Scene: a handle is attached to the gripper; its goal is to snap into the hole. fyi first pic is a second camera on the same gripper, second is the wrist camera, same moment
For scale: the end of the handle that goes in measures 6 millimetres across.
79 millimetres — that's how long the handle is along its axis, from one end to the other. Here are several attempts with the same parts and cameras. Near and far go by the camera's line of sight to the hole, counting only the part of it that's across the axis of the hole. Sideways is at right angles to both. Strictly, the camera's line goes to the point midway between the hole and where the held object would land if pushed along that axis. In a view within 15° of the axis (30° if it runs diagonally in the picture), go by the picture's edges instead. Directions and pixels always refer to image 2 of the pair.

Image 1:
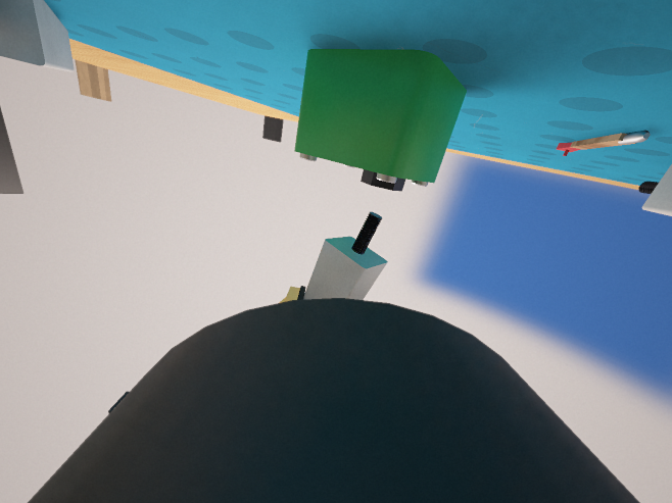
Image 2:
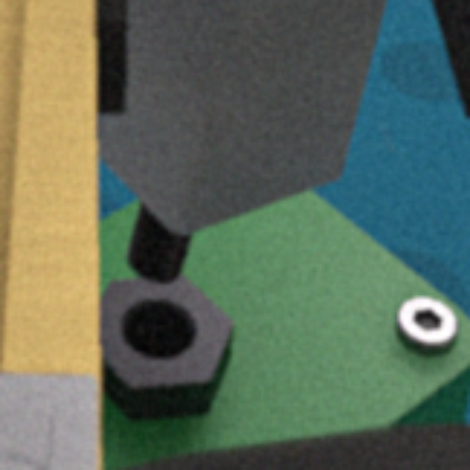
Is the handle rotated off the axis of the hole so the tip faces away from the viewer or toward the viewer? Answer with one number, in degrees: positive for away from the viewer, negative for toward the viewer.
-5

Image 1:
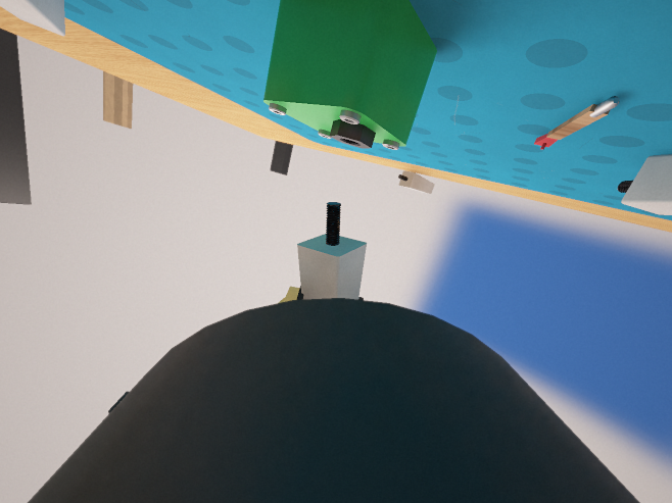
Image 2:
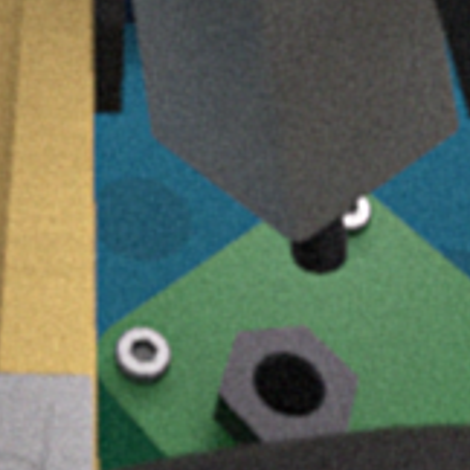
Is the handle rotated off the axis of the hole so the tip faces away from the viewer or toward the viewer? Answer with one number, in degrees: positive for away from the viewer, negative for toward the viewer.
-3

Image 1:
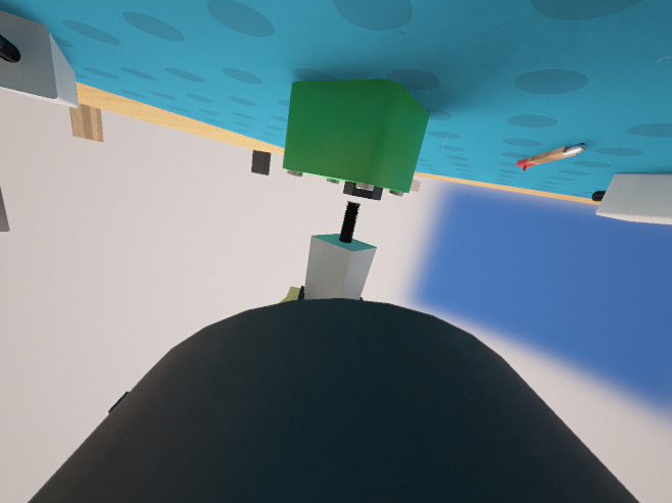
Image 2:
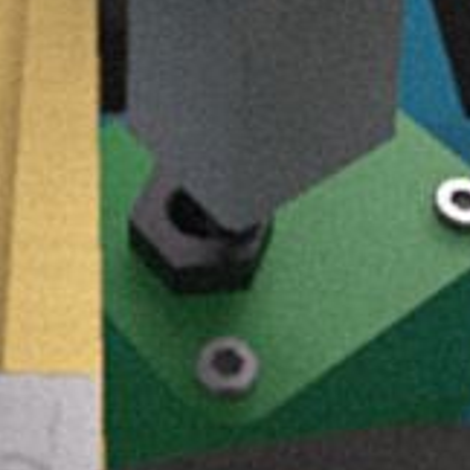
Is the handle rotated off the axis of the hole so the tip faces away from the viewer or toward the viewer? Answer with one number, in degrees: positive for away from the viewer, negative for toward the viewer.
-2
